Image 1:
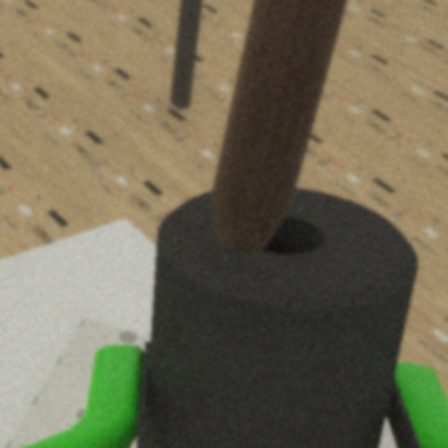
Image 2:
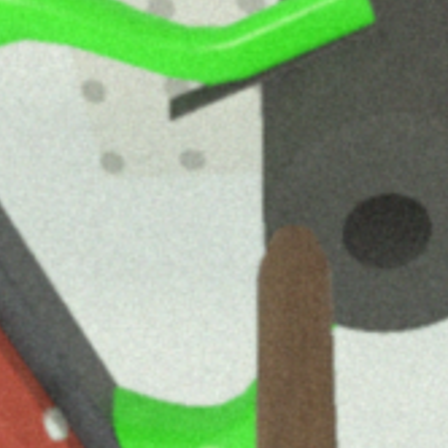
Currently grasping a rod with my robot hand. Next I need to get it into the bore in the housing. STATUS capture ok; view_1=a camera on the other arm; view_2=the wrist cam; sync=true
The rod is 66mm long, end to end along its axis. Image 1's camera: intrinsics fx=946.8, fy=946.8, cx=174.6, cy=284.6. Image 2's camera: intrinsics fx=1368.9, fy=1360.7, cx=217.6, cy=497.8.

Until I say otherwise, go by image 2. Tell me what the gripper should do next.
Swing the rod's back end 7° closer to the camera, pivoting on its tip. Move the rod 11.6 mm right and 2.6 mm farther from the camera. Then guide it straight in.
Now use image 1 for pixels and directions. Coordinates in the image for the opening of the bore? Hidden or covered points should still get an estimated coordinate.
(280, 233)
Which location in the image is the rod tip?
(241, 238)
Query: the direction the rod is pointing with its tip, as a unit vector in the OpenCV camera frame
[-0.17, 0.83, 0.53]
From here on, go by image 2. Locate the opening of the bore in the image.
(387, 231)
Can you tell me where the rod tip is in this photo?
(293, 242)
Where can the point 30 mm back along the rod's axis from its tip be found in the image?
(296, 424)
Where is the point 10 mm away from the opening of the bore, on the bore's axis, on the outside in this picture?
(393, 278)
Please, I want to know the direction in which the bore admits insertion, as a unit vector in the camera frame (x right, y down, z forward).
[0.02, -0.70, 0.71]
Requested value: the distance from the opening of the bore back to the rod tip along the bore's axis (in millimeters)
4.0 mm
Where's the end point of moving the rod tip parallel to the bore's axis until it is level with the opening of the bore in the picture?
(293, 224)
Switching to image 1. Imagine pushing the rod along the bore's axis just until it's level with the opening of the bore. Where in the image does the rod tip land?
(237, 269)
